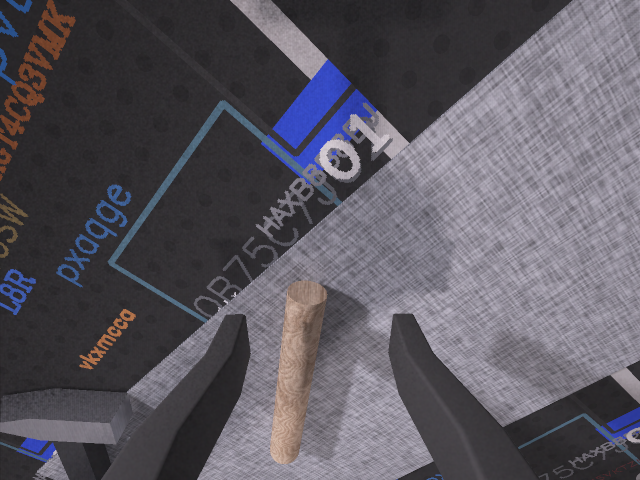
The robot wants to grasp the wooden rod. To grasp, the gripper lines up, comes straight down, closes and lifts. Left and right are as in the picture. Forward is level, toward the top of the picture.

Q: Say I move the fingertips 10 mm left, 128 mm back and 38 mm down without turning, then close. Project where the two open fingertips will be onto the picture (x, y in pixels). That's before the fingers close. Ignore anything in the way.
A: (262, 431) and (349, 431)

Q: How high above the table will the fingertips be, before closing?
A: 3 mm

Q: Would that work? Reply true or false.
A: true
